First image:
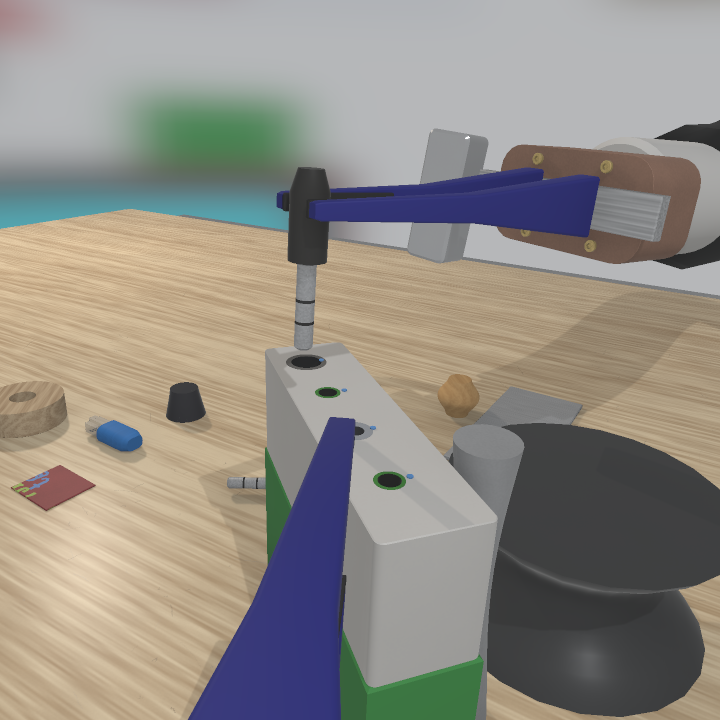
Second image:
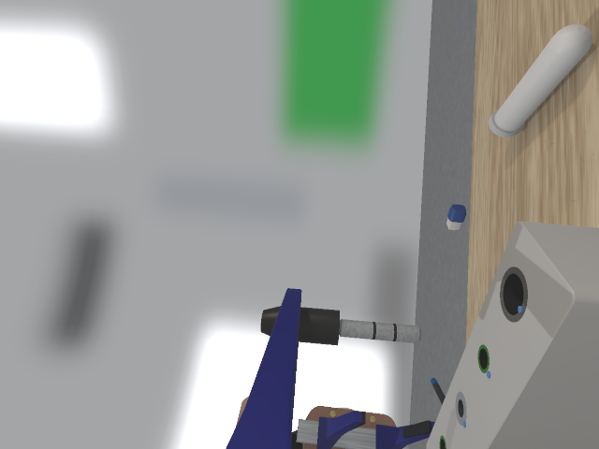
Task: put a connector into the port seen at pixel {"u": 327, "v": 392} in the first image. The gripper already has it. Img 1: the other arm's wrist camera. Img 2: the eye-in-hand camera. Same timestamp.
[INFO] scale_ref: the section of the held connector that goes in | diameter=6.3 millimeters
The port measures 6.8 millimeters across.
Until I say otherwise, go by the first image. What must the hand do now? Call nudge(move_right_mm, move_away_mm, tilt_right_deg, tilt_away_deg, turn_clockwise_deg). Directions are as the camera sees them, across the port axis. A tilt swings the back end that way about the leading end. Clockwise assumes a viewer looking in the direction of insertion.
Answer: nudge(8.7, 5.4, -2, -1, 0)
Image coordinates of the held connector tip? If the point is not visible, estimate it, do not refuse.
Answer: x=303, y=348
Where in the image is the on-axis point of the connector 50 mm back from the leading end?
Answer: x=310, y=197
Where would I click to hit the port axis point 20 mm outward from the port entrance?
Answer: x=328, y=340
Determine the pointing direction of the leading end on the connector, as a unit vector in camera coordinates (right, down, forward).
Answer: [-0.07, 0.93, 0.35]
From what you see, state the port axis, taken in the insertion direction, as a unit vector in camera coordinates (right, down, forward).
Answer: [-0.03, 0.93, 0.37]
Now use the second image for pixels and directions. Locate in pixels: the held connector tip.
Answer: x=419, y=334
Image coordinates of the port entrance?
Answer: x=483, y=358
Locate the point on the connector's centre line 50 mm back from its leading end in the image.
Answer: x=285, y=322
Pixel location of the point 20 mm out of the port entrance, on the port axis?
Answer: x=422, y=351
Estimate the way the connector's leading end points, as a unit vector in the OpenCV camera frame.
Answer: [1.00, 0.07, -0.05]
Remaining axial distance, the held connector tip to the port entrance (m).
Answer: 0.0190 m
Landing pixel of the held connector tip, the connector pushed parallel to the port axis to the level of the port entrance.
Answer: x=473, y=340
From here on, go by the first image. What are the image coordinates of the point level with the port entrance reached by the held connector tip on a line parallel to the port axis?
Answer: x=302, y=399
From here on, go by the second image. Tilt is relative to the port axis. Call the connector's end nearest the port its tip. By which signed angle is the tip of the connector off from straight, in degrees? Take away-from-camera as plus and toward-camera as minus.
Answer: +2°
